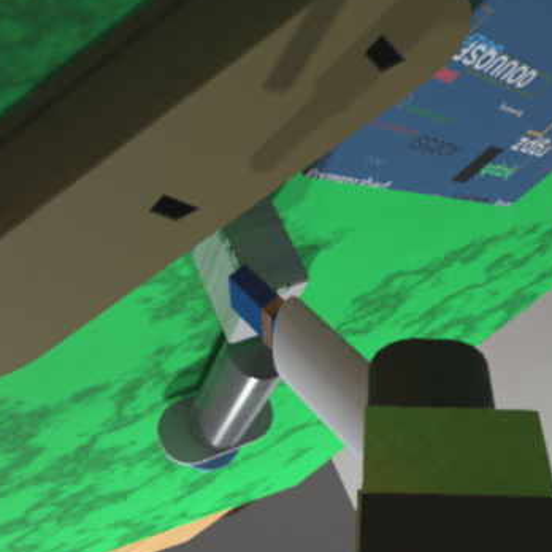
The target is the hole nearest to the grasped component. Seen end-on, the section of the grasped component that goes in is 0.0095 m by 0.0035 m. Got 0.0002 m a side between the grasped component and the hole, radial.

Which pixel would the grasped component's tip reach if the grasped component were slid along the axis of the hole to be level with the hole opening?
[201, 207]

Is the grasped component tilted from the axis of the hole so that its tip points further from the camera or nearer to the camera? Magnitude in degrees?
23° further

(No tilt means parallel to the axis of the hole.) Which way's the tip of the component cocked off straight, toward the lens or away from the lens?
Away

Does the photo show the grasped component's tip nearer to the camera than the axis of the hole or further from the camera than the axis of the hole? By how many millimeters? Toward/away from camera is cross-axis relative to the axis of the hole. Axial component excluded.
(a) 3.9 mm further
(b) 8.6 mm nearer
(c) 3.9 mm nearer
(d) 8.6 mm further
a

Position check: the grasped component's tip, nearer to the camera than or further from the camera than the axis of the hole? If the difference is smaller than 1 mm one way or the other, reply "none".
further

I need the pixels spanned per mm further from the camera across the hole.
2.7

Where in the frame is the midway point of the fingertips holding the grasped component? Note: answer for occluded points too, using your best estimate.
[420, 451]

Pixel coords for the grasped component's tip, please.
[237, 287]

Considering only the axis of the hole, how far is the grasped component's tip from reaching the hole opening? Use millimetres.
18.3 mm

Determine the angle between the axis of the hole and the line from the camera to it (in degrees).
60

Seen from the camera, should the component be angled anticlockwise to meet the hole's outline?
Yes

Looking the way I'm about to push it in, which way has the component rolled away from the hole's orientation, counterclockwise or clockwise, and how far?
Clockwise, 43°.

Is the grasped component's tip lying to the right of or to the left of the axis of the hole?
right

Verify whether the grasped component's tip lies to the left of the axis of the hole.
no

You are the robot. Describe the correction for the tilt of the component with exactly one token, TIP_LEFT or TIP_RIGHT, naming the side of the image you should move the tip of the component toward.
TIP_RIGHT

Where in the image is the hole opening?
[172, 208]

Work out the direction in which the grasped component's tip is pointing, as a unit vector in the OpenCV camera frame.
[-0.64, -0.41, 0.65]
